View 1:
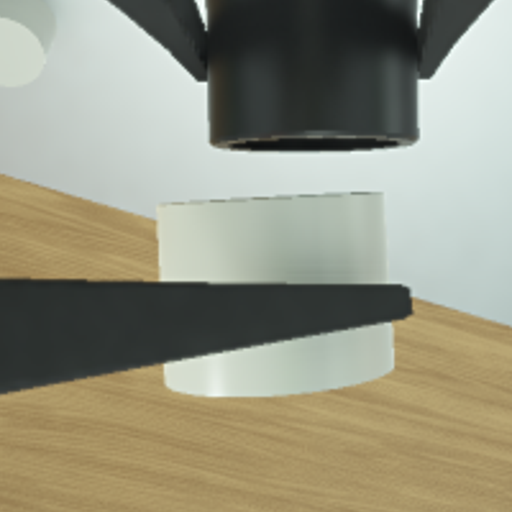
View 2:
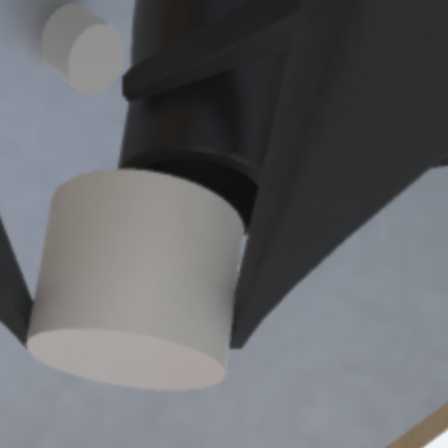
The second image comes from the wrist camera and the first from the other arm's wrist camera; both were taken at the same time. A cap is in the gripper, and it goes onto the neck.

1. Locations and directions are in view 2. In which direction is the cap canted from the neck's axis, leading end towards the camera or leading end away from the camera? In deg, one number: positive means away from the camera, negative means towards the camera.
-2

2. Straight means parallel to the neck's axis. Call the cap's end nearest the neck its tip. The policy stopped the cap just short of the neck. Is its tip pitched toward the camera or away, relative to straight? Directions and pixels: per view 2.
Its tip is pitched toward the camera.

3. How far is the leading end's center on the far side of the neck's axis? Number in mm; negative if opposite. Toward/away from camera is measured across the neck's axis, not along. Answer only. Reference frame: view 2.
-2.9

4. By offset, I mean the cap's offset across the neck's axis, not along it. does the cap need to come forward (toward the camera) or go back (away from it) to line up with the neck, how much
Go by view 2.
back, 2.9 mm
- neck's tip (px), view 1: (314, 145)
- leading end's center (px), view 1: (272, 198)
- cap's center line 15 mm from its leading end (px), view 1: (277, 297)
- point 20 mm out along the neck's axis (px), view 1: (317, 283)
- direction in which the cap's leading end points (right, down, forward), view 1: [-0.06, -1.00, 0.04]
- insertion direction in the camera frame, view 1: [-0.02, -1.00, 0.06]
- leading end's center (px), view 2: (147, 221)
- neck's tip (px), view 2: (197, 199)
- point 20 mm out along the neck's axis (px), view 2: (182, 301)
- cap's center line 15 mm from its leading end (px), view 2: (135, 301)
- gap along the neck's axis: 7.4 mm
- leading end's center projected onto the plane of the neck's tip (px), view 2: (153, 183)
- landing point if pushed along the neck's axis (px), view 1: (271, 149)
